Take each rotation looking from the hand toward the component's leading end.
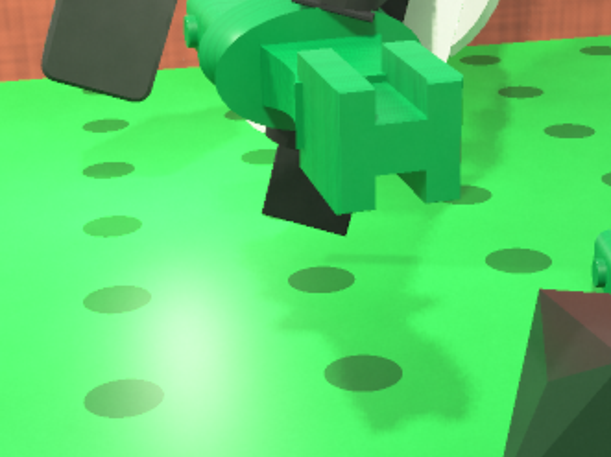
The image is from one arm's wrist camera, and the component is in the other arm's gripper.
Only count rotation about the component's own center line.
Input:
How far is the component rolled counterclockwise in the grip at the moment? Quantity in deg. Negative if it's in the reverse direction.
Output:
-15
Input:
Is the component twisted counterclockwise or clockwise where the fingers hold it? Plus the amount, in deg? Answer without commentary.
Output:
15° clockwise
